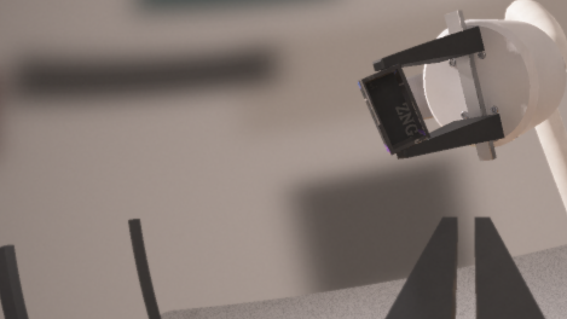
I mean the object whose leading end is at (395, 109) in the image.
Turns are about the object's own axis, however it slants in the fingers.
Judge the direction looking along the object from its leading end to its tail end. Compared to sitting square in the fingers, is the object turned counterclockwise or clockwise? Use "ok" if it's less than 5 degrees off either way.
Counterclockwise
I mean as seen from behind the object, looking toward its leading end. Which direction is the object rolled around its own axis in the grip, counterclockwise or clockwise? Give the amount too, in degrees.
Clockwise, 9 degrees
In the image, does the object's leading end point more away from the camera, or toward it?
Toward
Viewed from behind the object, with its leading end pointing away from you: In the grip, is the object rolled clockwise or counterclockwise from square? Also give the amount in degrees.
Clockwise, 9 degrees
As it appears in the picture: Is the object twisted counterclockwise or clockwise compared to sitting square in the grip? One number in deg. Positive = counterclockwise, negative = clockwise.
9
